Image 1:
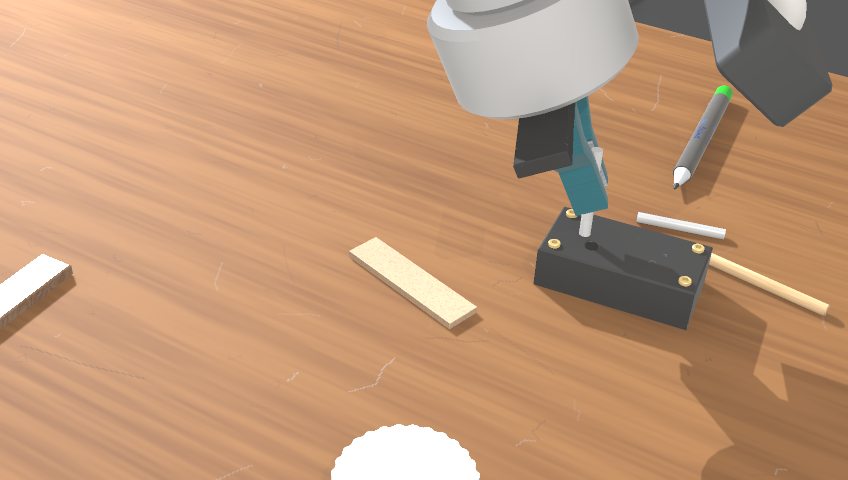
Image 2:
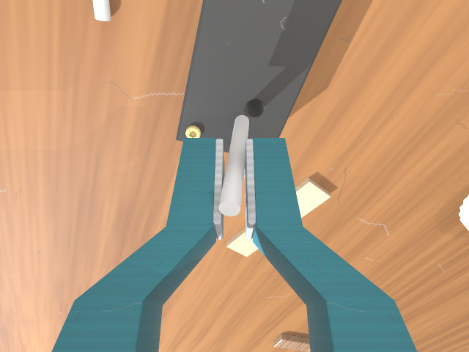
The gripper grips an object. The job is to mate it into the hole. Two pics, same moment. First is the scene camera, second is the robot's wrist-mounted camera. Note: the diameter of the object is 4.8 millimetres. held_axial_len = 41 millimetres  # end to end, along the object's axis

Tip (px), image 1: x=584, y=233
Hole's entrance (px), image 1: x=591, y=245
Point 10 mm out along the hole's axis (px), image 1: x=595, y=226
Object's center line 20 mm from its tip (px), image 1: x=590, y=193
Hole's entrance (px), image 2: x=255, y=108
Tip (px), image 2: x=242, y=121
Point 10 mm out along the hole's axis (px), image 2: x=256, y=122
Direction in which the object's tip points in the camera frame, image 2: [0.09, -0.62, 0.78]
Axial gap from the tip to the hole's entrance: 2.7 mm
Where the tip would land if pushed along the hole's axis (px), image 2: x=241, y=117
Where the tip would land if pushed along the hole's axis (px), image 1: x=583, y=238

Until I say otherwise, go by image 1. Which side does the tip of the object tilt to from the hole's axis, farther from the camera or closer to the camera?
Closer

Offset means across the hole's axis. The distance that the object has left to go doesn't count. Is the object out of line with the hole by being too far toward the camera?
No

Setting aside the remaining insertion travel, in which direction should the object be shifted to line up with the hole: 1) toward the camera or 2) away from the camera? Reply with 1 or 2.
1
